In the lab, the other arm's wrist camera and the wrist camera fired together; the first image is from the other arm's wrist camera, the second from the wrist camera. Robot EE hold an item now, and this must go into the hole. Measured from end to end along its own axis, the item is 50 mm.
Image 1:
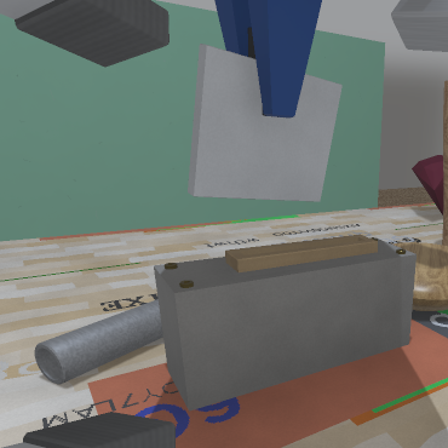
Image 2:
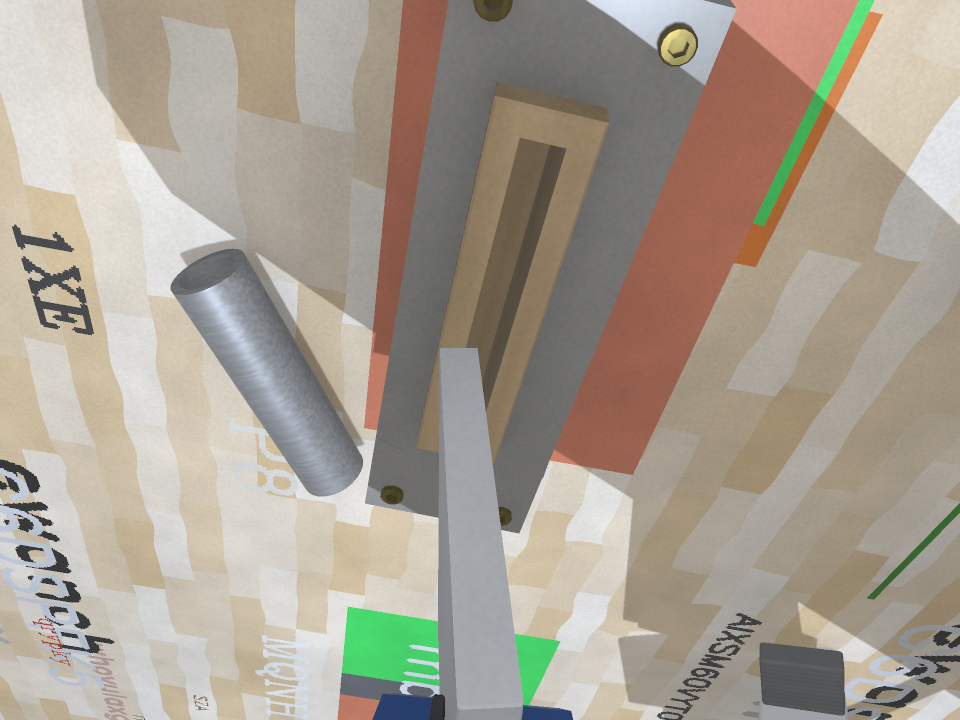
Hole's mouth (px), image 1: (306, 245)
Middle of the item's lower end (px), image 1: (260, 197)
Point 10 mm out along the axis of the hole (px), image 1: (306, 223)
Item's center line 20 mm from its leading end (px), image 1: (267, 148)
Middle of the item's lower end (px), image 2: (454, 506)
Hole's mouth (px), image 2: (494, 317)
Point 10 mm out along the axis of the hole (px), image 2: (490, 357)
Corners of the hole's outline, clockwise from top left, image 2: (519, 137), (566, 148), (476, 445), (442, 438)
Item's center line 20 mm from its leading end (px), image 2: (461, 615)
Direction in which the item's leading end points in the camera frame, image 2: [-0.07, -0.56, 0.83]
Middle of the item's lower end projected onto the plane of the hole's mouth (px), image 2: (467, 406)
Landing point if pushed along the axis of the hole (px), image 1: (263, 250)

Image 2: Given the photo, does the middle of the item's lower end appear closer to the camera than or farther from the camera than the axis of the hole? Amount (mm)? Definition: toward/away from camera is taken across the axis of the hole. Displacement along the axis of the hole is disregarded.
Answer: 20 mm farther

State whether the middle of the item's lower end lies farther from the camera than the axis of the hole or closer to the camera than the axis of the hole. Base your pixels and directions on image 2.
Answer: Farther

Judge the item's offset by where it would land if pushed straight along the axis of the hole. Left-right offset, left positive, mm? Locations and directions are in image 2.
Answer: 3 mm

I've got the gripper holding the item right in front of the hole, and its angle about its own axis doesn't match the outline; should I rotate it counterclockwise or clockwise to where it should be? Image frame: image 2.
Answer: Rotate it 10° clockwise.

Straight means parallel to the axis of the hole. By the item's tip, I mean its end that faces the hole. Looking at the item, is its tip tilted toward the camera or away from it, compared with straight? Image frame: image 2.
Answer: away
